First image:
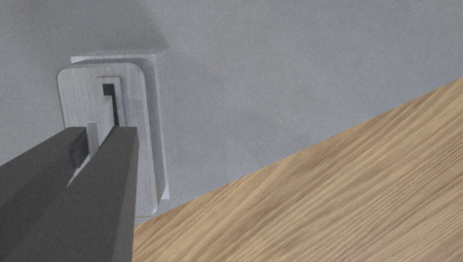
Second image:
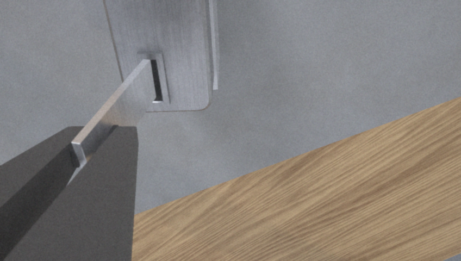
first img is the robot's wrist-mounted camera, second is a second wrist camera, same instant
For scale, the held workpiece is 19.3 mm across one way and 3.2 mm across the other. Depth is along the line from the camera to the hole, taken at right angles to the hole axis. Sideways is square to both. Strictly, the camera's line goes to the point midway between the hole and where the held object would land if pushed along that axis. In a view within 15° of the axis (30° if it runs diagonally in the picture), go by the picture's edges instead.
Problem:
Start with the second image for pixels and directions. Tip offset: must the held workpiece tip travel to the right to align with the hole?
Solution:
yes
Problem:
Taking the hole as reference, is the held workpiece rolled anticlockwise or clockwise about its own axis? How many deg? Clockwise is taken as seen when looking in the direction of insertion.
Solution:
2 deg clockwise
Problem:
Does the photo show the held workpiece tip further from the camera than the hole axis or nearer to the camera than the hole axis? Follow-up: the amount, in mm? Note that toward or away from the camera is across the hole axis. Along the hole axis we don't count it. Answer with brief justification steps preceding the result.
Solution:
The second image: tip at (150, 78), hole at (153, 81)
The first image: tip at (109, 115), hole at (110, 106)
Let g be the gap along the axis, d the offset away from the second image's camera, and s the offset to the right in the second image
s ≈ -1.9 mm
In the second image it looks -0.9 mm out along the axis: 0.51 g + 0.86 d + 0.01 s = -0.9
In the first image it looks 2.9 mm out along the axis: 0.38 g - 0.79 d + 0.48 s = 2.9
Solving: g = 3.5 mm, d = -3.1 mm
Final answer: 3.1 mm nearer
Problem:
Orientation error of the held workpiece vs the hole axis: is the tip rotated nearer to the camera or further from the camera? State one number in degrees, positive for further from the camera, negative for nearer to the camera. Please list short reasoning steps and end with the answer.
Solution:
If it were straight, the held workpiece would be seen about 31° from end-on
It's seen about 40° from end-on
Its rear end leans 40 - 31 = 9° further from the camera, so its tip points nearer to the camera
Final answer: -9
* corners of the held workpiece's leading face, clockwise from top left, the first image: (104, 95), (111, 95), (115, 135), (108, 135)
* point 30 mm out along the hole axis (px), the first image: (86, 123)
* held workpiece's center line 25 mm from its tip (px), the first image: (104, 128)
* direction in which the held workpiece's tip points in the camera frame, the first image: [-0.22, -0.24, 0.95]
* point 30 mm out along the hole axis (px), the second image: (140, 118)
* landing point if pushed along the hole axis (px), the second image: (151, 74)
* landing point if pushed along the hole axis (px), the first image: (112, 114)
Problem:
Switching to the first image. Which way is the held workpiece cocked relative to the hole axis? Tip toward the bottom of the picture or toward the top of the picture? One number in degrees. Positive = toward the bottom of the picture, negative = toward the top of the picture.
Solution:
3
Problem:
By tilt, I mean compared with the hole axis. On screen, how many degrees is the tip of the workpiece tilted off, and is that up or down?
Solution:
3°, down
